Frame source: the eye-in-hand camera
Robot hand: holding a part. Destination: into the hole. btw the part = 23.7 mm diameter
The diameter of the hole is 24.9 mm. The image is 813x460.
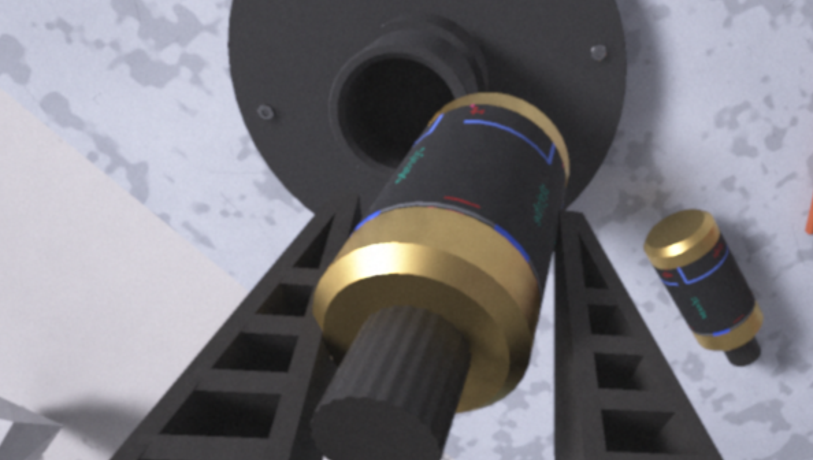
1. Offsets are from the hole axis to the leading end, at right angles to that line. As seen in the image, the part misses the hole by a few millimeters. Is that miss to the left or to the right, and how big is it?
To the right, 21.6 mm

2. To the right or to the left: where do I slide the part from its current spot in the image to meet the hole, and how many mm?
To the left, 21.6 mm

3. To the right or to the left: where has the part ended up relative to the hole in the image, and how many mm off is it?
To the right, 21.6 mm

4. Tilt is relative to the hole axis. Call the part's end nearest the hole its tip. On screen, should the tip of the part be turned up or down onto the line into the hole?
down

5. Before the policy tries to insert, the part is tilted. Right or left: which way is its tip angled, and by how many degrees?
Right, 10 degrees

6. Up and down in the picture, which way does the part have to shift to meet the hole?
Down
